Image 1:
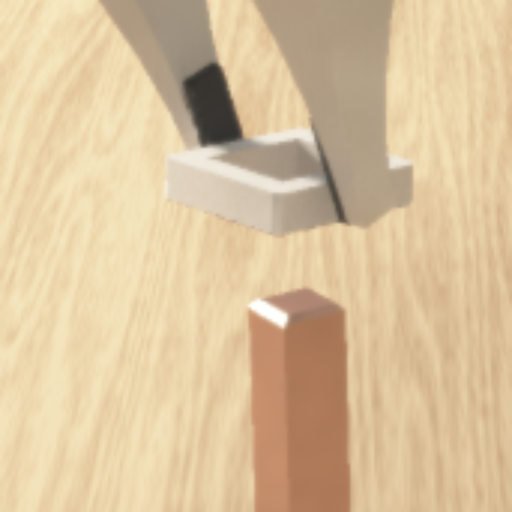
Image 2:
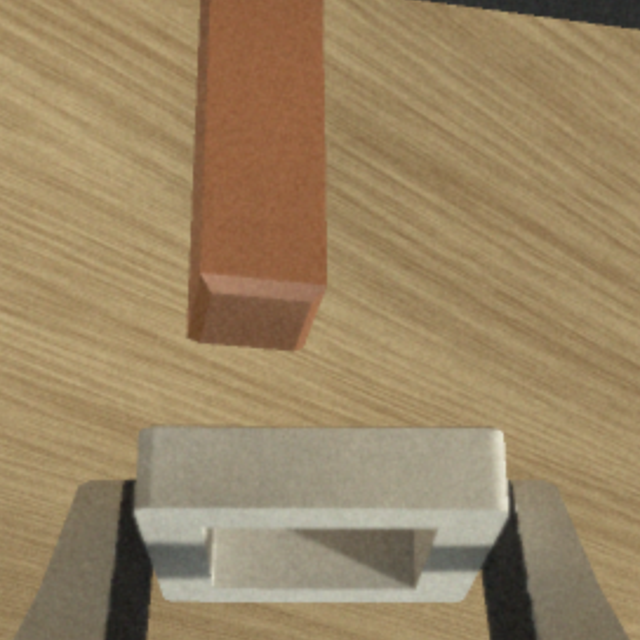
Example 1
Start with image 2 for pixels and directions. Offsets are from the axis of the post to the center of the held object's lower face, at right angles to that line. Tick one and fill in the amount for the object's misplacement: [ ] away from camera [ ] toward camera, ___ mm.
Away from camera, 3 mm
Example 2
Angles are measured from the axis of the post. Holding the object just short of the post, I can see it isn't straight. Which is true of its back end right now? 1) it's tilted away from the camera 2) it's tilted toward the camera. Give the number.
1
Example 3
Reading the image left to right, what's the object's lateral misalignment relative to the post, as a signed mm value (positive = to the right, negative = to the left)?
+5 mm
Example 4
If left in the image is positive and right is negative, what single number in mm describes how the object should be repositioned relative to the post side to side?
+5 mm
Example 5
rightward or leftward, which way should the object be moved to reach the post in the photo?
leftward
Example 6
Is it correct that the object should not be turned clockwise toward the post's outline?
No
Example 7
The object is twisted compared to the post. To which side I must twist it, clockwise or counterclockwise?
Clockwise
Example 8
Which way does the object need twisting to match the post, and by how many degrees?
Clockwise, 10°
